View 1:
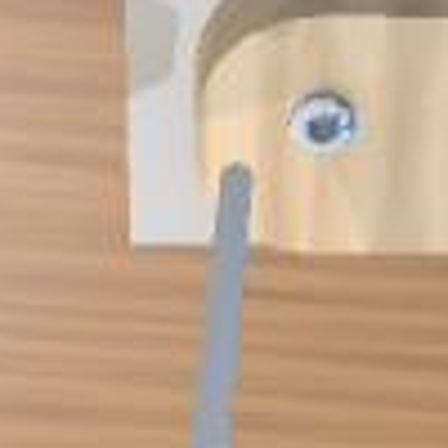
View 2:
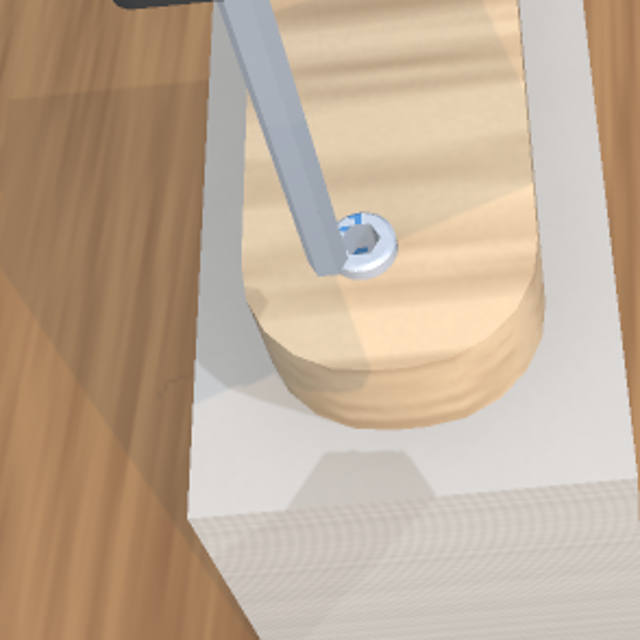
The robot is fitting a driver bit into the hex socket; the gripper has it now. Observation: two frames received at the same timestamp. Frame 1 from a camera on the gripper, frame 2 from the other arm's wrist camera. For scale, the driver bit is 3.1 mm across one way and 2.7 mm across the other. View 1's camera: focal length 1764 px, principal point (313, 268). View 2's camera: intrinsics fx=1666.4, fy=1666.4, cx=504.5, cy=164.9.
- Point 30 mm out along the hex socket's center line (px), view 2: (296, 15)
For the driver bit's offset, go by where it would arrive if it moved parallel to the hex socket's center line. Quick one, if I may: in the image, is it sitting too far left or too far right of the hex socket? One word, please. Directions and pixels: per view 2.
left
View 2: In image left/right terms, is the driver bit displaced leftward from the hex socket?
Yes
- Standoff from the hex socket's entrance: 10.0 mm
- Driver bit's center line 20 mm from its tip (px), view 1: (222, 314)
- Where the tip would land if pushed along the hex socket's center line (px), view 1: (234, 117)
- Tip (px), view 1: (237, 175)
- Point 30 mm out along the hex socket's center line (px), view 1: (347, 322)
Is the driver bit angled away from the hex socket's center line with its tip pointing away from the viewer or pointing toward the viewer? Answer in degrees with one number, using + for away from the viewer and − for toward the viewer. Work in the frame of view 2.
+5
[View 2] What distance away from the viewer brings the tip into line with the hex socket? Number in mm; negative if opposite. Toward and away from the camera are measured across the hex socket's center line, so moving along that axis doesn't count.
+7.7
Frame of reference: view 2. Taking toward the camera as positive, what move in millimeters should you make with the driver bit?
-7.7 mm
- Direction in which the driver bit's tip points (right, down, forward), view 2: [0.06, 0.50, 0.86]
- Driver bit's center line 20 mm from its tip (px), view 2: (284, 127)
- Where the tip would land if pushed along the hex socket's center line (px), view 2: (348, 323)
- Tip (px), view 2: (328, 261)
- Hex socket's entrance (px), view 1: (323, 128)
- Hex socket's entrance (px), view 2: (360, 239)
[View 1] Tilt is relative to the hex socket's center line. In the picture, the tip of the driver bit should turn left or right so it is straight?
left
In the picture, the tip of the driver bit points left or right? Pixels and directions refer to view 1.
right
